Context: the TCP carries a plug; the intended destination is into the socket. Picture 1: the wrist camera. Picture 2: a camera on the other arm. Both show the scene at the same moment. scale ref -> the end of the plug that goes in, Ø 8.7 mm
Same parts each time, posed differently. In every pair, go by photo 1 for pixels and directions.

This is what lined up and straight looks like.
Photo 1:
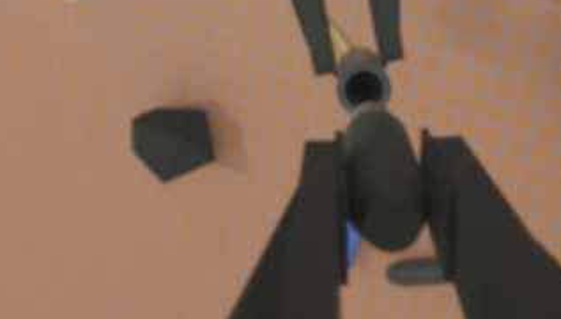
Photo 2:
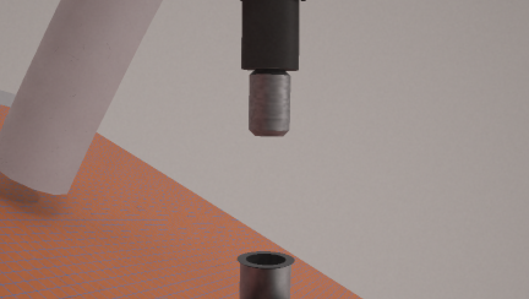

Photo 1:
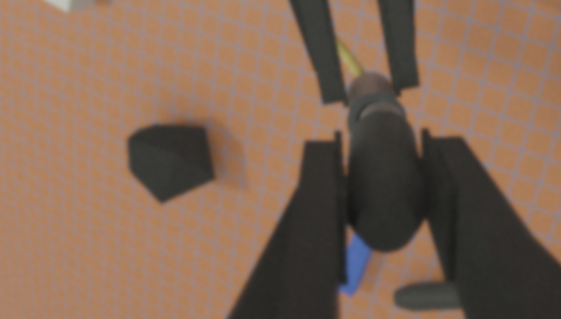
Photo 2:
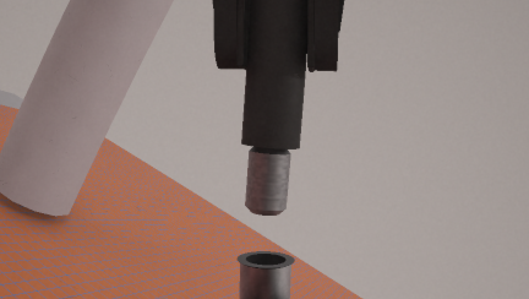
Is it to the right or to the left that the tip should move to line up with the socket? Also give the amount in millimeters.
left, 0.9 mm
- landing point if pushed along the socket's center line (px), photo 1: [377, 107]

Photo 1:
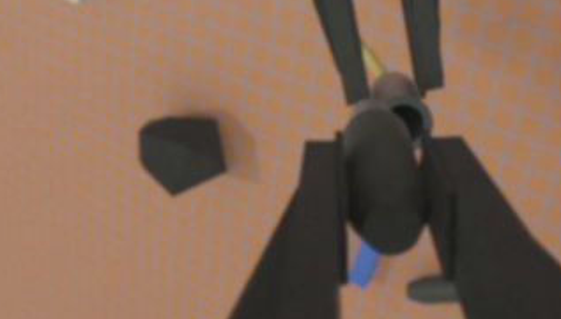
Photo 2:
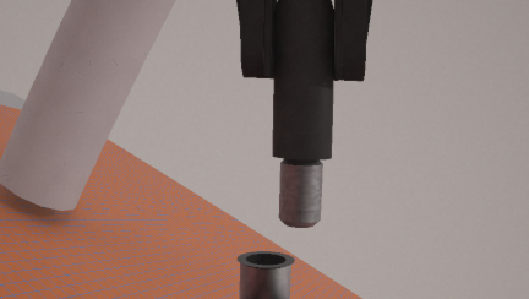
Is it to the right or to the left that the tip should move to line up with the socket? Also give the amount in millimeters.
right, 5.9 mm
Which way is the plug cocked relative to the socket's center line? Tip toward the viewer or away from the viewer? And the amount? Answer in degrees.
0 degrees
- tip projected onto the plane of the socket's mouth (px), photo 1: [368, 105]

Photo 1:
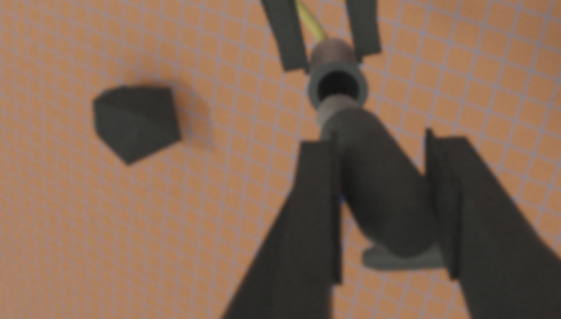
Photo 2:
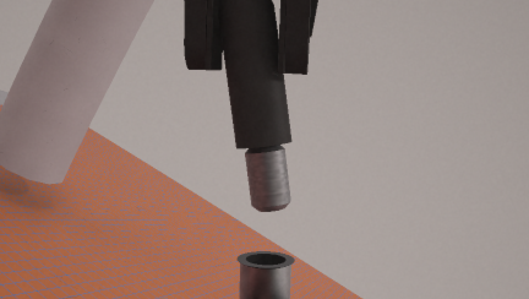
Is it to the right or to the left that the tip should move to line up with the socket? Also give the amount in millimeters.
right, 1.0 mm
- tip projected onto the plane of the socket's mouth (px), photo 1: [334, 97]

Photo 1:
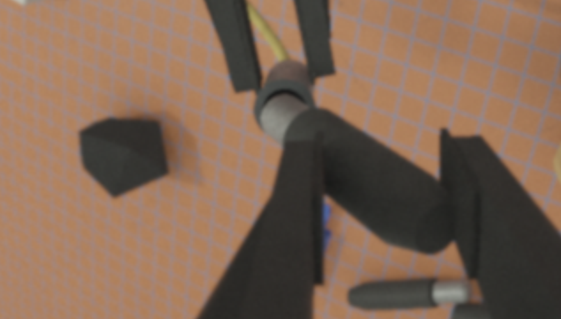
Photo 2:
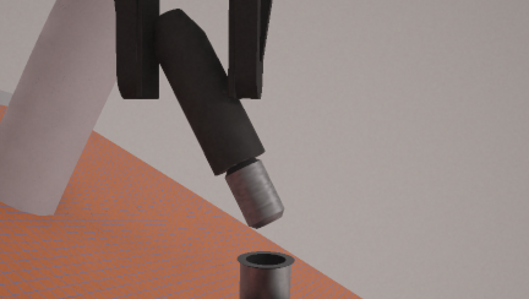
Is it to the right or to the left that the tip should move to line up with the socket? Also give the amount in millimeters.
right, 0.6 mm
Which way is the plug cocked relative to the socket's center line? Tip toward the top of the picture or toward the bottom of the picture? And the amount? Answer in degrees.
up, 5 degrees
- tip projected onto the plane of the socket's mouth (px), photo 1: [281, 103]
